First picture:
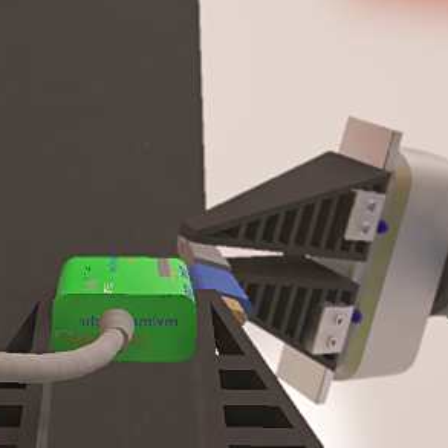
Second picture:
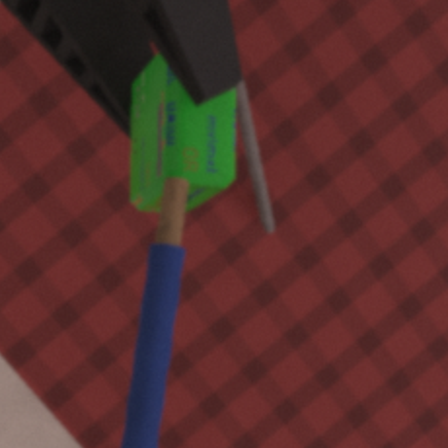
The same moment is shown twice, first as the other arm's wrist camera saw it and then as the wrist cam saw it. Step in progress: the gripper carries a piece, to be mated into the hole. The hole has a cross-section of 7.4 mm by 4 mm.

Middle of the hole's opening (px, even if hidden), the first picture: [117, 283]
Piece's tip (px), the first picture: [230, 317]
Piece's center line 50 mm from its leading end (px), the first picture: [207, 272]
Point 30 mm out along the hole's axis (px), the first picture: [119, 242]
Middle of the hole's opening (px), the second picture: [177, 201]
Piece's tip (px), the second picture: [176, 183]
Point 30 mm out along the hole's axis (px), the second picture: [174, 372]
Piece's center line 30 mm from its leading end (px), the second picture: [147, 382]
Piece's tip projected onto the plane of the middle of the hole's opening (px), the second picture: [176, 162]
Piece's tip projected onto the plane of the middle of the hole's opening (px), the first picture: [232, 322]

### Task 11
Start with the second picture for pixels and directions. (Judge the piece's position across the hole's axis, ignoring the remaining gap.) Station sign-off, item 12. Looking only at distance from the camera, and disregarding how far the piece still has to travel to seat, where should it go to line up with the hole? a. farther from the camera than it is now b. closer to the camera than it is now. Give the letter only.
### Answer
a

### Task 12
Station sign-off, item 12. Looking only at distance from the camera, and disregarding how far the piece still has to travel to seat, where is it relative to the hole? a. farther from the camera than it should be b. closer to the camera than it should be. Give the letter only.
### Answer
b

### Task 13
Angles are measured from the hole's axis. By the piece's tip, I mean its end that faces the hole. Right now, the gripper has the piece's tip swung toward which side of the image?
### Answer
Right

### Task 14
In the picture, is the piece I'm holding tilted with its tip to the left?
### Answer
No

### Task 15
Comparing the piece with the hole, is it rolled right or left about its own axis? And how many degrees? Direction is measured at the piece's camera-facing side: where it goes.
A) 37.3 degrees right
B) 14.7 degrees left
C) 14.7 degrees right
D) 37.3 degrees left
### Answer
B

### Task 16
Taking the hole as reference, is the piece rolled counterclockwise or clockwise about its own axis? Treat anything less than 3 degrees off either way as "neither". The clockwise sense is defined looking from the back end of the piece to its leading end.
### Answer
Counterclockwise

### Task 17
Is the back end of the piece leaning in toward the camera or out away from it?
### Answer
toward
